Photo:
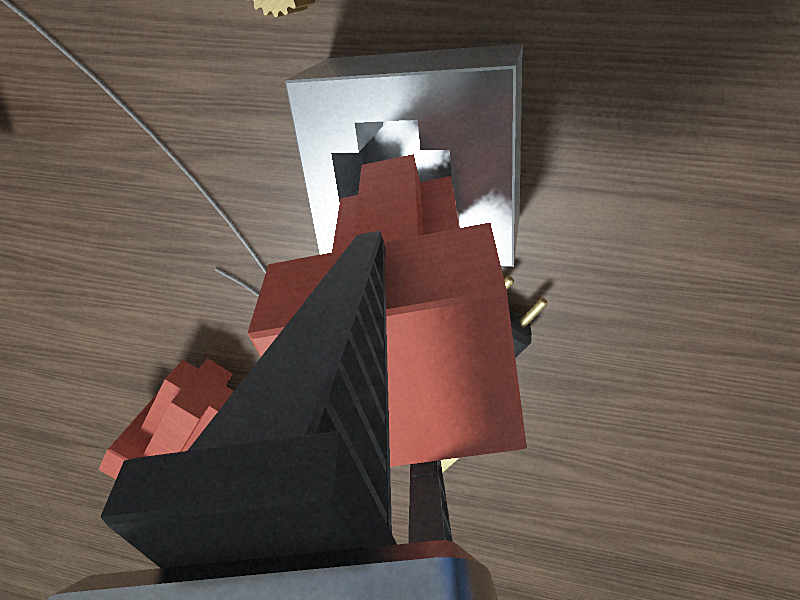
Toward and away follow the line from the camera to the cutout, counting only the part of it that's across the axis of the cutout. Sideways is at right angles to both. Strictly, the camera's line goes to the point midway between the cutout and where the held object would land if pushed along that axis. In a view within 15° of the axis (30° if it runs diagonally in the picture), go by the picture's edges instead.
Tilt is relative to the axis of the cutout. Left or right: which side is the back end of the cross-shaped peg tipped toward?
Right
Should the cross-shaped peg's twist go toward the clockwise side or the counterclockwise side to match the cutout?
clockwise
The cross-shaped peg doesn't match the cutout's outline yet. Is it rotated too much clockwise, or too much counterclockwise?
It's rotated too much counterclockwise.
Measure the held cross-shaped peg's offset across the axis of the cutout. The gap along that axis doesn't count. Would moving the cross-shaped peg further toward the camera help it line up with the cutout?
Yes
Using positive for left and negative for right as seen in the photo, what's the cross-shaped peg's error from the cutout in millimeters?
-7.6 mm
